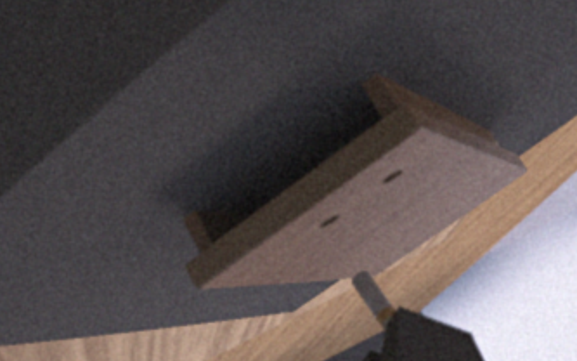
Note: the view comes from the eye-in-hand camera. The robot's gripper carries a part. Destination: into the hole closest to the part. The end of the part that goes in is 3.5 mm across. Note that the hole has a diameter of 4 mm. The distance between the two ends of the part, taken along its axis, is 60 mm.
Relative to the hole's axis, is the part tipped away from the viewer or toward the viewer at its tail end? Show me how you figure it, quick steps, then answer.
If it were straight, the part would be seen about 80° from end-on
It's seen about 60° from end-on
Its tail end leans 80 - 60 = 20° toward the viewer, so its tip points away from the viewer
Answer: Toward
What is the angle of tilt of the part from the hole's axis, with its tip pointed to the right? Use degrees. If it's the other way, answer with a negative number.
-3
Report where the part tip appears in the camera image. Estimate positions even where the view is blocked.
(359, 277)
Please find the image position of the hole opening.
(329, 221)
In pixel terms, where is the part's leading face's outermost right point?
(368, 271)
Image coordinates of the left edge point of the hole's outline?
(319, 227)
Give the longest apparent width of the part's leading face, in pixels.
21
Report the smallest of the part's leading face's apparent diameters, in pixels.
10
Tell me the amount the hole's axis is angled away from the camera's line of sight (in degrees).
76
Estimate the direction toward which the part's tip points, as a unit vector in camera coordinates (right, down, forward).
[-0.54, -0.63, 0.55]
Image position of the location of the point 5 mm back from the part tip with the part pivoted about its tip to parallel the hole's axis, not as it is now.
(374, 302)
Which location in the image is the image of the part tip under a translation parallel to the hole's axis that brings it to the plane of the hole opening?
(328, 224)
